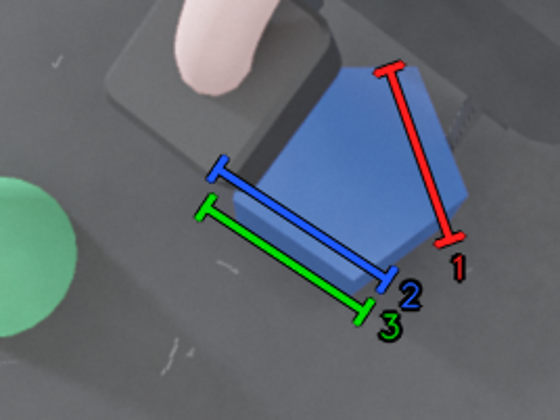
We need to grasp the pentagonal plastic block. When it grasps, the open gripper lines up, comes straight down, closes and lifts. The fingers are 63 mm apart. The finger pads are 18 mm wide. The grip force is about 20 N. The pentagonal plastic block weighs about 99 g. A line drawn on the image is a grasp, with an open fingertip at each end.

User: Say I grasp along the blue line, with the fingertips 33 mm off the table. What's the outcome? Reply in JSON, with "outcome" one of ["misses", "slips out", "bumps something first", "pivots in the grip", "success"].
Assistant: {"outcome": "misses"}
